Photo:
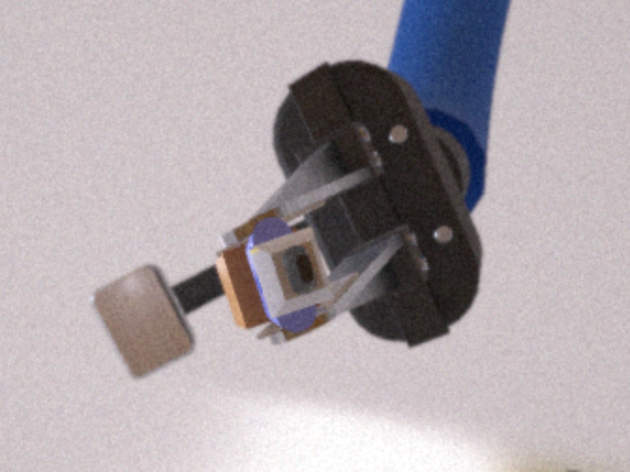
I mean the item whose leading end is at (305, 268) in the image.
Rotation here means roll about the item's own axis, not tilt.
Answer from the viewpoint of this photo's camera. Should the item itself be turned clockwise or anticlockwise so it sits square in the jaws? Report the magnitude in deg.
8° anticlockwise

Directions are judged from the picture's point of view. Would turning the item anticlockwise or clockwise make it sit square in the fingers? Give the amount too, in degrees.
8° anticlockwise

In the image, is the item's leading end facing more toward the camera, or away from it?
Toward
